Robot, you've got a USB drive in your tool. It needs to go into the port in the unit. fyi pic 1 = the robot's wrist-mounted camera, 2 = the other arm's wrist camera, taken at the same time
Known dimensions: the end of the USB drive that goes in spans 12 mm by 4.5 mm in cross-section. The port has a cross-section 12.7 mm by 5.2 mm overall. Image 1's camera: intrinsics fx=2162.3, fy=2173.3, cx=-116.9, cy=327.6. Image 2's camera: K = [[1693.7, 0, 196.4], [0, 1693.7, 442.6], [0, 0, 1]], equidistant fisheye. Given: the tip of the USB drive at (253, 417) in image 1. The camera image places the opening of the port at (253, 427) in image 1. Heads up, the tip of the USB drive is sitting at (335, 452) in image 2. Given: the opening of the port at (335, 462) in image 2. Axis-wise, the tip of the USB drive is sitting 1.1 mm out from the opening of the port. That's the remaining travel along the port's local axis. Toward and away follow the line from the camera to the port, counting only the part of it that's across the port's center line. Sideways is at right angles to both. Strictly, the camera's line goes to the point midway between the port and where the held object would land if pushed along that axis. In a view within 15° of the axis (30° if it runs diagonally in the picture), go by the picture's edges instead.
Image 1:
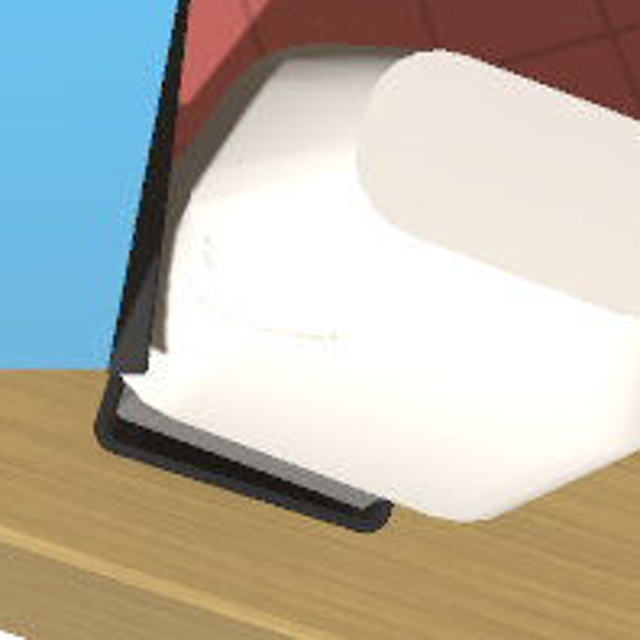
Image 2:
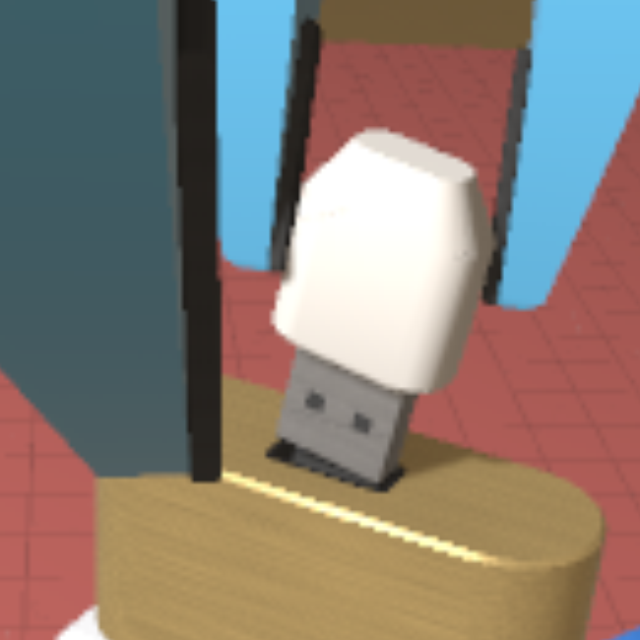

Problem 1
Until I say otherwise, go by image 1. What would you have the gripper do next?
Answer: Tilt the USB drive's tail end 8.7 degrees left, pivoting on its bottom. Then push it straight in.

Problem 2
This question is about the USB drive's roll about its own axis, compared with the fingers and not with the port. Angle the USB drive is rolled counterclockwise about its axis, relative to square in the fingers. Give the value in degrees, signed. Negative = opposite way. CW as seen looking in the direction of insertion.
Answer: -20.1

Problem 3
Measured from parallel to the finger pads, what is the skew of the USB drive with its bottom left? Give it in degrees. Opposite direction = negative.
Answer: 7.0
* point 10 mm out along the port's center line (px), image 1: (280, 367)
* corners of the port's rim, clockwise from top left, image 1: (136, 333), (404, 417), (374, 524), (102, 437)
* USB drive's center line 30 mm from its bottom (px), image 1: (504, 212)
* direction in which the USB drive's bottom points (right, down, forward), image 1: [-0.10, 0.26, 0.96]
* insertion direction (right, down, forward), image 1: [0.05, 0.29, 0.96]
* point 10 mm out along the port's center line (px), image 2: (343, 373)
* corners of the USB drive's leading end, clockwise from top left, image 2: (274, 435), (295, 419), (397, 468), (378, 486)
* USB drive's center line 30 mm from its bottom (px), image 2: (407, 183)
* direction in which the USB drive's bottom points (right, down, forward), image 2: [-0.18, 0.83, 0.53]
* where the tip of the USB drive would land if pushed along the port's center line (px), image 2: (335, 461)
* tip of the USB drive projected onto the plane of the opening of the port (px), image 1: (251, 423)
